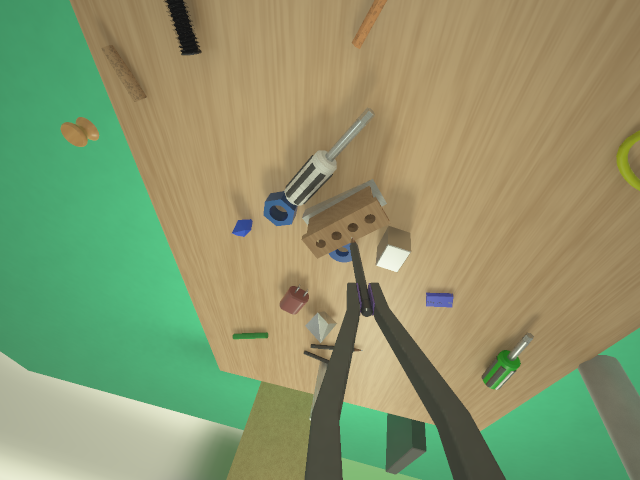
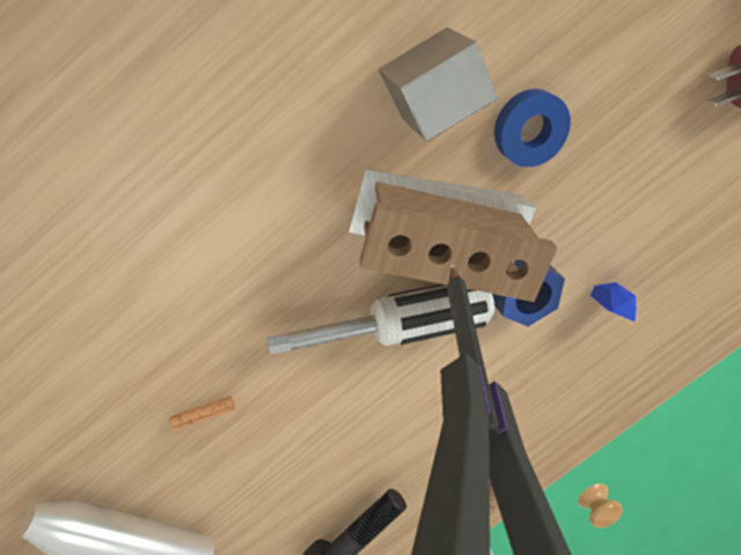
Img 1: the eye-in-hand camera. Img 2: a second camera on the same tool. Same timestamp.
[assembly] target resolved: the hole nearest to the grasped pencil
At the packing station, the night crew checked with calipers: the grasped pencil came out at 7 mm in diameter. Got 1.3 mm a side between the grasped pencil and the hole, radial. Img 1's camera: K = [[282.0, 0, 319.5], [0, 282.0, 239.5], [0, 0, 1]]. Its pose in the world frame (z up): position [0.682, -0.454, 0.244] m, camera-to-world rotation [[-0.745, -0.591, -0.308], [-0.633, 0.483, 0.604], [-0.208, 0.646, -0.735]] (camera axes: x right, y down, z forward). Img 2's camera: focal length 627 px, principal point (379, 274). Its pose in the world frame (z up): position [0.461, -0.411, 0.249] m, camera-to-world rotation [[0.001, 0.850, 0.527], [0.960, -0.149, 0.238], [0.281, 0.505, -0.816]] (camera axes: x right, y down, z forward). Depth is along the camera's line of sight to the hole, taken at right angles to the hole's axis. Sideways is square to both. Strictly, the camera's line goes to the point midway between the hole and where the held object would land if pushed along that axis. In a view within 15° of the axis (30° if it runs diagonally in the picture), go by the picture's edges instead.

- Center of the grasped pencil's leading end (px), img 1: (352, 237)
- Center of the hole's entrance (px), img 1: (352, 227)
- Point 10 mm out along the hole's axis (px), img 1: (353, 233)
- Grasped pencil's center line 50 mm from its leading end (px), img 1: (358, 271)
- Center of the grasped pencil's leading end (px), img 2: (452, 265)
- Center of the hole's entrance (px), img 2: (440, 254)
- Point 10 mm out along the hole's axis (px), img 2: (444, 265)
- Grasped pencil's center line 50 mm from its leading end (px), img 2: (467, 341)
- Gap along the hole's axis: 11.4 mm
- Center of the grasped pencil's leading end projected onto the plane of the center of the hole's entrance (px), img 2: (446, 252)
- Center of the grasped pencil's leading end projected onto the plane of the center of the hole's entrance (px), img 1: (351, 229)

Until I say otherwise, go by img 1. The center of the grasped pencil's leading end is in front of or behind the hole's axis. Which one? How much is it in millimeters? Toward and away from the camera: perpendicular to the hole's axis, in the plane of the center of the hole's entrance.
Behind, 2.3 mm

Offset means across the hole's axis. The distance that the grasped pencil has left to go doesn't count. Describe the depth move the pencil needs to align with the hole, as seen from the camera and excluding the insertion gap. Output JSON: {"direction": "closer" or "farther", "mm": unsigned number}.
{"direction": "closer", "mm": 2.3}

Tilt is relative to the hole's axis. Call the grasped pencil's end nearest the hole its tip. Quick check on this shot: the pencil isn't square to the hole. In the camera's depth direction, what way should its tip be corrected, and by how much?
Toward the camera, 4.4°

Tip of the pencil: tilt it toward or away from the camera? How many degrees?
Toward, 4.4°

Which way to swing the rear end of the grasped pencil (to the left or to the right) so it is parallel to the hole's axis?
Left
